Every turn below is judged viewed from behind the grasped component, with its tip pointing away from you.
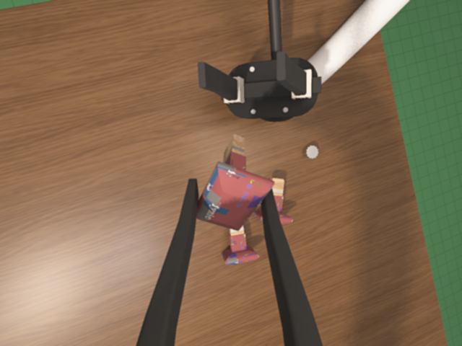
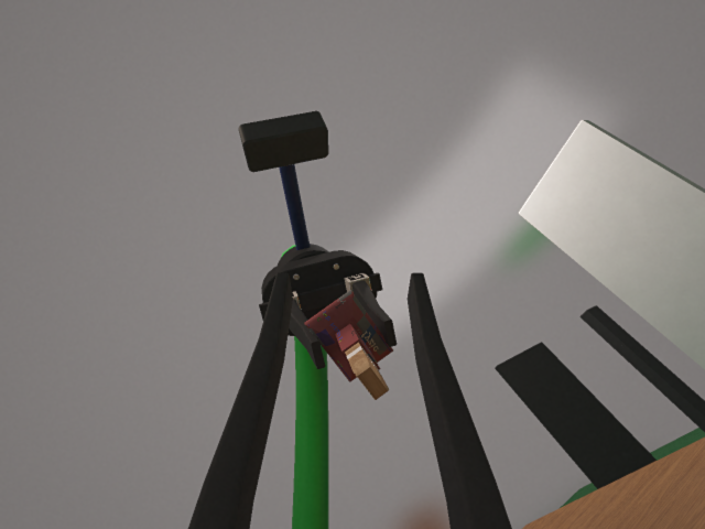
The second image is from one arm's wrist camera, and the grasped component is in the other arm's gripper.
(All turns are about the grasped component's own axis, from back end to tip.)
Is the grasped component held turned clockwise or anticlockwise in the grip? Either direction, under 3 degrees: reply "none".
Clockwise
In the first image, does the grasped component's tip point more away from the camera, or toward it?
Away
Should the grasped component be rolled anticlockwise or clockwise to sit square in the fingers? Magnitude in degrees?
Anticlockwise, 22 degrees
